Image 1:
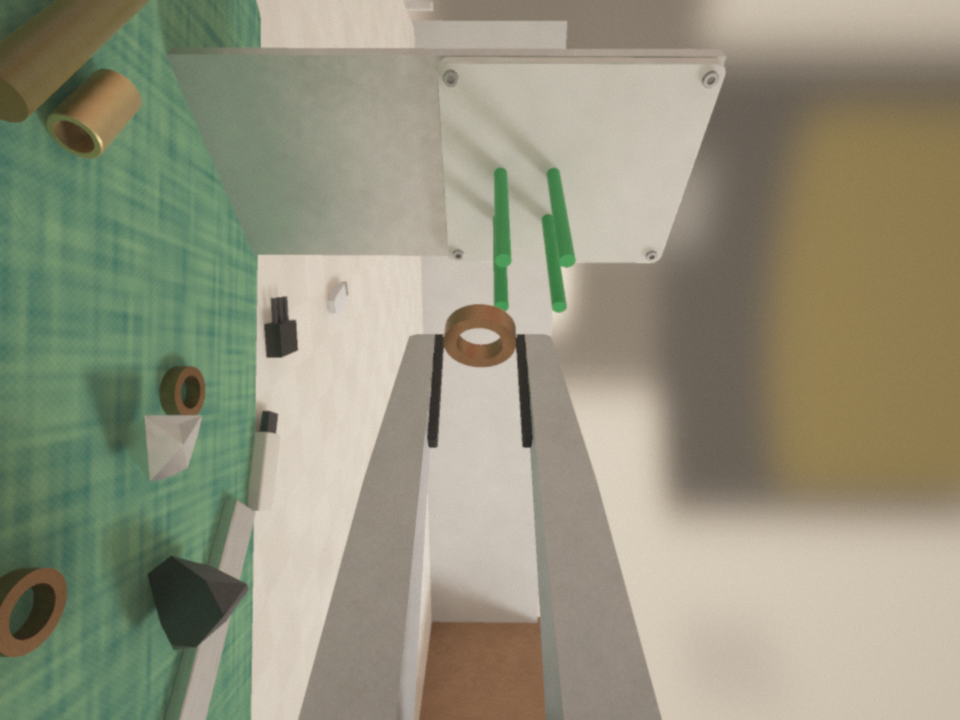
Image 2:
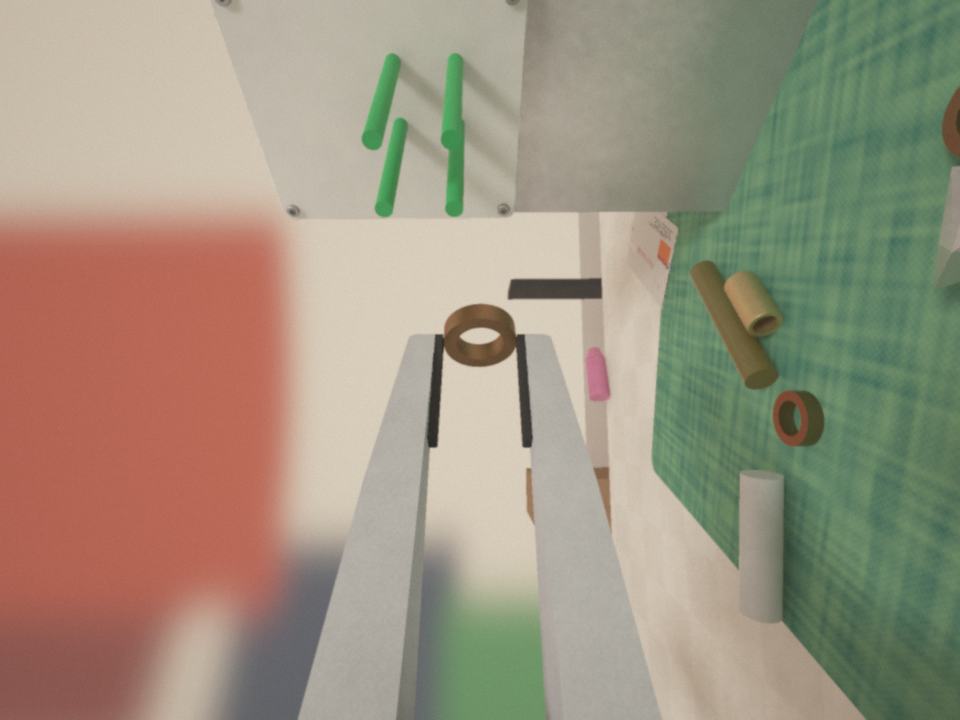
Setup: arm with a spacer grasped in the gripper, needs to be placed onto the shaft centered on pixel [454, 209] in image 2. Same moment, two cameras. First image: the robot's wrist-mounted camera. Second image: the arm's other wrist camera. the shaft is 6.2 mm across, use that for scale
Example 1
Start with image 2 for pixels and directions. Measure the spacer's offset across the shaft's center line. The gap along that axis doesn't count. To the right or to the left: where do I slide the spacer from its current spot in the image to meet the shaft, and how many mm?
To the left, 8.3 mm

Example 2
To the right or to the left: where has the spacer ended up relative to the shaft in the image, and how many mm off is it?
To the right, 8.3 mm

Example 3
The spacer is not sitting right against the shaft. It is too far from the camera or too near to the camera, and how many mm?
Too far from the camera, by 10.5 mm.

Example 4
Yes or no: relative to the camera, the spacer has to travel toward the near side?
Yes
